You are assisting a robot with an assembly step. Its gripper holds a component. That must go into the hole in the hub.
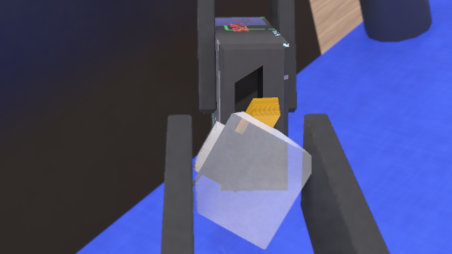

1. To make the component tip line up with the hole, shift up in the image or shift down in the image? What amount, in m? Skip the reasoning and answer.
0.0021 m up
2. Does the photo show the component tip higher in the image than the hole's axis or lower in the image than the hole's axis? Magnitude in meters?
0.0021 m lower
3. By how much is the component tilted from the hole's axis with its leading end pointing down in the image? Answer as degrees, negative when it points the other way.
0
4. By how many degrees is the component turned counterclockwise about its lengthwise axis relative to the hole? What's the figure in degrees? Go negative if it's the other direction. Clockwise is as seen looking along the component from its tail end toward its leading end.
-29
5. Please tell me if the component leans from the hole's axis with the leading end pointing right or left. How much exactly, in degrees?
5° right
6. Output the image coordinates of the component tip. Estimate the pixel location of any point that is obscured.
(250, 123)
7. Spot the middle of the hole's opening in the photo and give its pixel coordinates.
(248, 108)
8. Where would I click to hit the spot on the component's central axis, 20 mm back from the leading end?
(249, 147)
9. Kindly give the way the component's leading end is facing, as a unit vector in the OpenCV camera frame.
[0.13, -0.14, 0.98]
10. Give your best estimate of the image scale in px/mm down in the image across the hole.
3.9
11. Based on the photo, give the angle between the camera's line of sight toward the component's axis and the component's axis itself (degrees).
14
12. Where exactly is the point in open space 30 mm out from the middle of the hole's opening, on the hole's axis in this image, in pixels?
(260, 141)
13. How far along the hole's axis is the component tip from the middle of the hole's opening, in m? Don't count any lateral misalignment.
Hard to tell when looking along the axis: probably 0.0000 to 0.0110 m. A look from the side would settle it.
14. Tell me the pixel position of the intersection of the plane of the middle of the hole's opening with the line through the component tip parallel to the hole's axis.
(247, 116)
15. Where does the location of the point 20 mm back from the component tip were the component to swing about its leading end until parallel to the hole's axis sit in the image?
(258, 147)
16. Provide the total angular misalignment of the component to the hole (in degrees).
5
